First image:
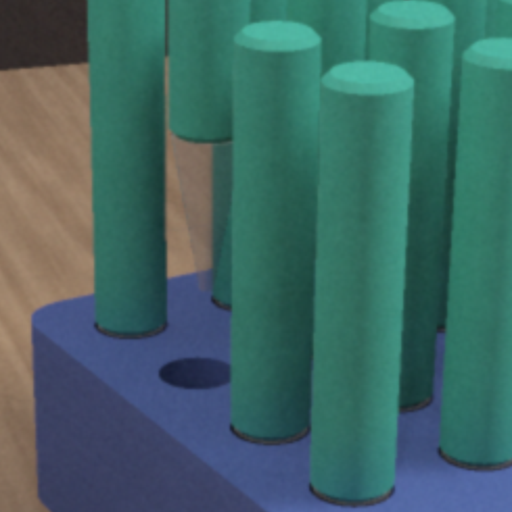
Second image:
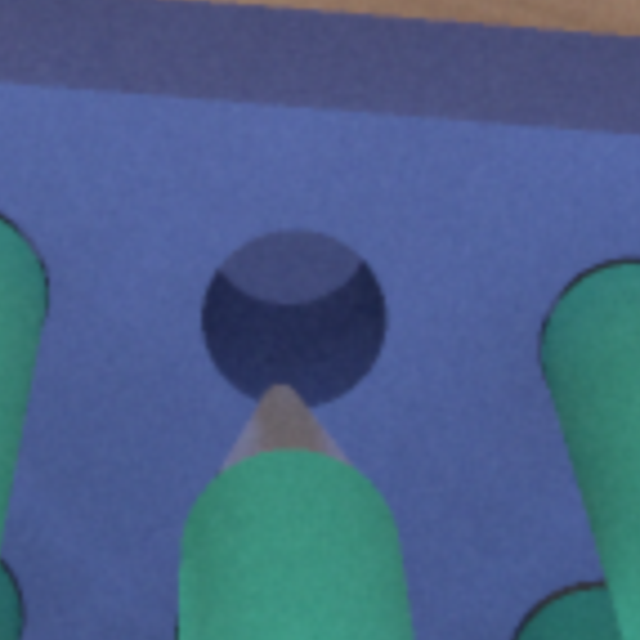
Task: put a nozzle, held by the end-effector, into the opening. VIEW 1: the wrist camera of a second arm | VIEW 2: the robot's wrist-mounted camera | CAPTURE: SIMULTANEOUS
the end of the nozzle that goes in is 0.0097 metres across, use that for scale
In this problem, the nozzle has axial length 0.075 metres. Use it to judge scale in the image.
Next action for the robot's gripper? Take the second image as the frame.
Shift the nozzle 1.0 mm right and 0.8 mm towards the camera. Then guide it straight in.
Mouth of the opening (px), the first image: (197, 373)
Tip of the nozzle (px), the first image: (206, 288)
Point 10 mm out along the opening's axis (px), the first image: (197, 306)
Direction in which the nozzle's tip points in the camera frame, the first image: [0.00, 0.89, 0.46]
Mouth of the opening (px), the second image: (294, 319)
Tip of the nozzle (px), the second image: (280, 401)
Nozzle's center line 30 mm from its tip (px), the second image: (294, 612)
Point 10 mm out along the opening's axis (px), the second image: (297, 371)
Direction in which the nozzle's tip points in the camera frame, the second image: [0.00, -0.17, 0.99]
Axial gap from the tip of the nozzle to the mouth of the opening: 12.7 mm
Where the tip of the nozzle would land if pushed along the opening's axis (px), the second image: (277, 333)
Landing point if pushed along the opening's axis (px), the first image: (206, 374)
